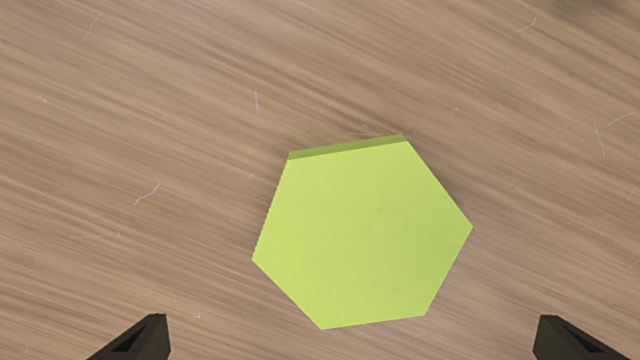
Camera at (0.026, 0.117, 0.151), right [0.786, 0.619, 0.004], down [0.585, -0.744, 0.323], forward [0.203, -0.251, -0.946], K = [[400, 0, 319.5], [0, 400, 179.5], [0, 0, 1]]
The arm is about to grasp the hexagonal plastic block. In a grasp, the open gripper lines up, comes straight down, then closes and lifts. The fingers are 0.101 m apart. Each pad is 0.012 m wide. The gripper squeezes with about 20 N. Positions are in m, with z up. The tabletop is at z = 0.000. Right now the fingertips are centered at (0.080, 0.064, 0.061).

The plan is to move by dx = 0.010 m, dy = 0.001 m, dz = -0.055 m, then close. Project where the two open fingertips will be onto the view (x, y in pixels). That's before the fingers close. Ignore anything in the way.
(239, 250) and (485, 251)

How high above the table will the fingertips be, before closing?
0.005 m

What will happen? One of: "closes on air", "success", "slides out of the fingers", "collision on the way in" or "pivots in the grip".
success
